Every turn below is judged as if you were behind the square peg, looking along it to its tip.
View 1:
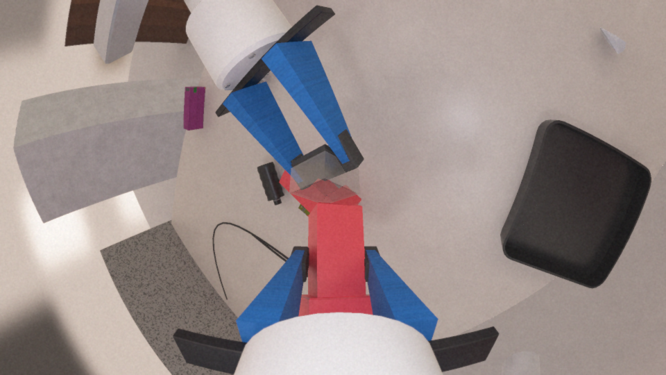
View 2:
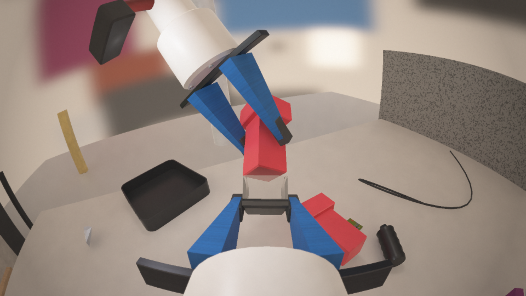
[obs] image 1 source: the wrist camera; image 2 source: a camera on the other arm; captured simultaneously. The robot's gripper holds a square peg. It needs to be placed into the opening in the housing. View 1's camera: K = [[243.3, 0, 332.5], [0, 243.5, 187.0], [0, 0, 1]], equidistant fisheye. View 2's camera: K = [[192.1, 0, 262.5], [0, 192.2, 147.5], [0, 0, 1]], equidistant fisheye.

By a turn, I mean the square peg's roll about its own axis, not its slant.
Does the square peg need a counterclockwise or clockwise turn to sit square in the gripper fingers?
Counterclockwise
